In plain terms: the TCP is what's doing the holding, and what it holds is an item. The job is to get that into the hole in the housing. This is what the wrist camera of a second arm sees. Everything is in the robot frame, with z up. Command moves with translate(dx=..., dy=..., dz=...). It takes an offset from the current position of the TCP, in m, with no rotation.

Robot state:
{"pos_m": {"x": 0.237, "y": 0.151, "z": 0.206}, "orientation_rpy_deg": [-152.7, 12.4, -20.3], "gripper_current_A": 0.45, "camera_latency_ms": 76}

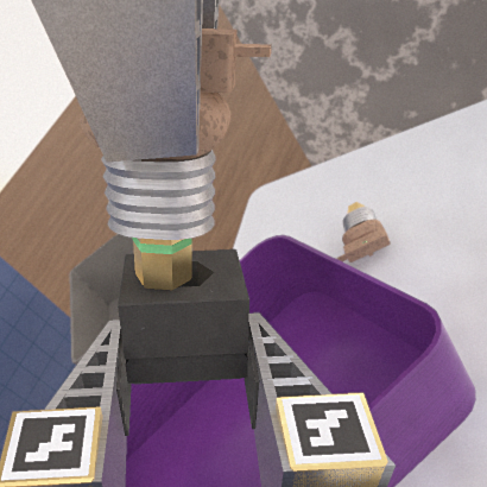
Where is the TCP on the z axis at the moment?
0.206
